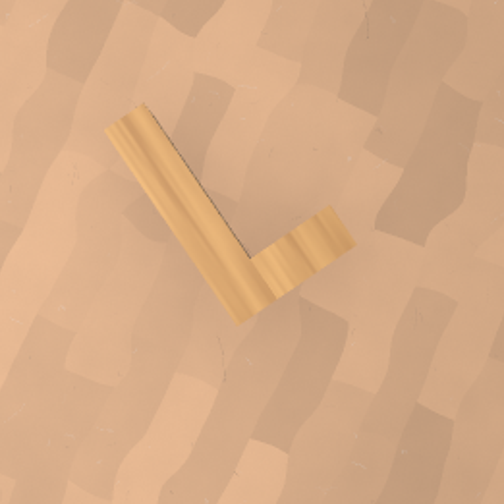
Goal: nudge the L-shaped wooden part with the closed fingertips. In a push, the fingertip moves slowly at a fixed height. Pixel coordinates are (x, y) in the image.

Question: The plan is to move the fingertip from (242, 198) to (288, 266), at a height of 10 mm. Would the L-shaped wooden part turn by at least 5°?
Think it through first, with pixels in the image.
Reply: In the image, it goes mostly down.
The center of mass is at (225, 227).
The push's line passes right of the center of mass.
Pushing down, right of the center of mass, turns it clockwise.
Answer: Yes.
